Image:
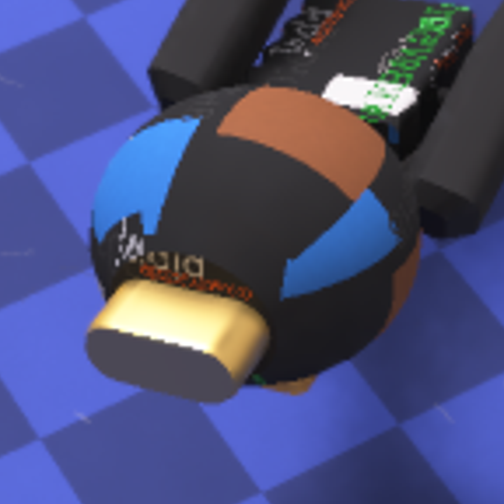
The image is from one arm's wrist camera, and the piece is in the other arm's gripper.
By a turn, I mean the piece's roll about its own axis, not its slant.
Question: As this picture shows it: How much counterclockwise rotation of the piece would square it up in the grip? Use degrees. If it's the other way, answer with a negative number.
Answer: -14.5
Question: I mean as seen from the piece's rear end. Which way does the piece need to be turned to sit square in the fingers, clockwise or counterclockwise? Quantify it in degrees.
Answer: counterclockwise, 14.5 degrees
